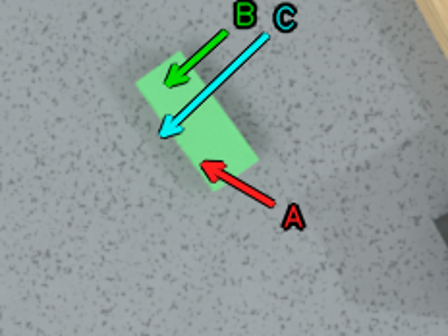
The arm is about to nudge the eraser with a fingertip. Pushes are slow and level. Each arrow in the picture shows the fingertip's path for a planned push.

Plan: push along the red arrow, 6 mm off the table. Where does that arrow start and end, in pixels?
From (271, 203) to (204, 164)

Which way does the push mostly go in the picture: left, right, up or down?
left

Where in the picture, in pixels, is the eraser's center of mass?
(196, 122)

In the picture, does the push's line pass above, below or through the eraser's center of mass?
Below it

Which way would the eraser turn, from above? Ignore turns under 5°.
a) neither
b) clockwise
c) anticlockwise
b
